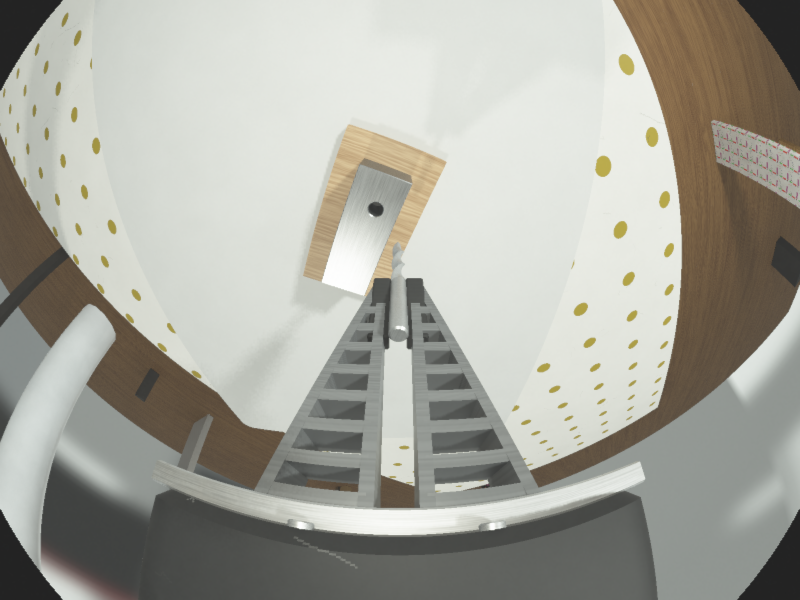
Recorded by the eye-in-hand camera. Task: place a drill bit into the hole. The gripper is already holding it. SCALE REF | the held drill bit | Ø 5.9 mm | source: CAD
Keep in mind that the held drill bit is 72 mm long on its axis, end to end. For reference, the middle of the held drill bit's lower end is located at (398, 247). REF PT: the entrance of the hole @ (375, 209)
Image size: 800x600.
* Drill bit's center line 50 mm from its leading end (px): (398, 297)
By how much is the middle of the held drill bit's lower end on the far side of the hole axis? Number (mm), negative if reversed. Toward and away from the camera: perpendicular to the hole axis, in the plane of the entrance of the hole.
16
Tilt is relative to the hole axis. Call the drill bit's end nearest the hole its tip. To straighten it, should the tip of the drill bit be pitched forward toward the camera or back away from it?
The tip should be pitched forward toward the camera.
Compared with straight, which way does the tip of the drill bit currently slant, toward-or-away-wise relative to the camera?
Away from the camera
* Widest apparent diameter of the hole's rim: 15 px
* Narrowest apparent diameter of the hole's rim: 14 px
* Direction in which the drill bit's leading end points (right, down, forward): [-0.01, -0.52, 0.86]
